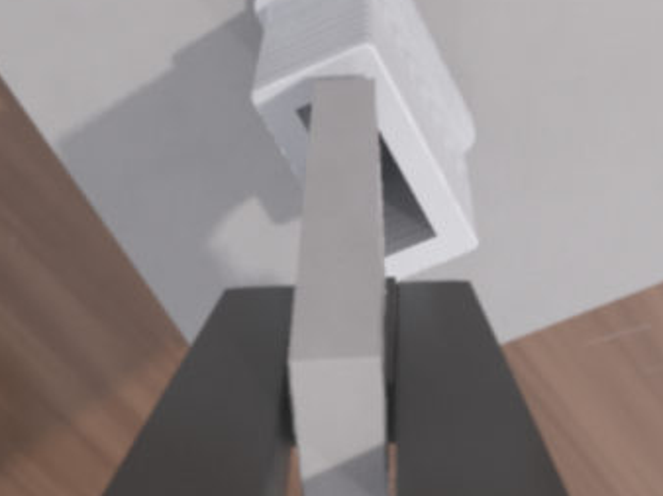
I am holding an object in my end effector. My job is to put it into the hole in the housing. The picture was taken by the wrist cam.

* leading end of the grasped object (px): [350, 165]
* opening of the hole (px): [368, 175]
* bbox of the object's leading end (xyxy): [314, 77, 384, 246]
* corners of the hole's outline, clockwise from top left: [294, 109], [354, 84], [437, 236], [381, 259]
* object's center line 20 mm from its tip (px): [348, 269]
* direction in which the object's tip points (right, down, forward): [-0.04, -0.42, 0.91]
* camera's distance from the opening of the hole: 13.5 cm
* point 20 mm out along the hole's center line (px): [368, 278]
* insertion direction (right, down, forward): [-0.04, -0.42, 0.91]
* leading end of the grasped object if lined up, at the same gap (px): [368, 185]
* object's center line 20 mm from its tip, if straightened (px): [348, 269]
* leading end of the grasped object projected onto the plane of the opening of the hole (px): [350, 154]
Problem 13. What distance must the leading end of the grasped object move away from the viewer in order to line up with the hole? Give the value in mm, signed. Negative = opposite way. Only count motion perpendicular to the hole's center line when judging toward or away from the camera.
+3
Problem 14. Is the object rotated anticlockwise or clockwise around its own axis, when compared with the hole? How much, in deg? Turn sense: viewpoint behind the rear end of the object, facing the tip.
23° clockwise
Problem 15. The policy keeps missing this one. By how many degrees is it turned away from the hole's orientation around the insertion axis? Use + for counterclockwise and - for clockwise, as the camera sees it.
-23°
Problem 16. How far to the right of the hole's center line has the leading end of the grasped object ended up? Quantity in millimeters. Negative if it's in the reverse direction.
-2
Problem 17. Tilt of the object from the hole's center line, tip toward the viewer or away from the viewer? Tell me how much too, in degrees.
0°
